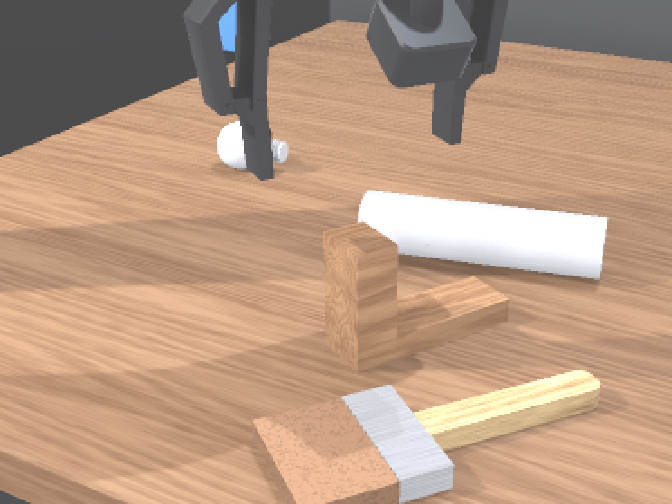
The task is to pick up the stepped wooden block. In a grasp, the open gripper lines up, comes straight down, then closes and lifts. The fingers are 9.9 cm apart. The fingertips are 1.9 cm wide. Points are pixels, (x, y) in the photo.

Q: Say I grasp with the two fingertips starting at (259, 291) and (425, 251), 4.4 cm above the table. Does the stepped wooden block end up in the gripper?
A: Yes
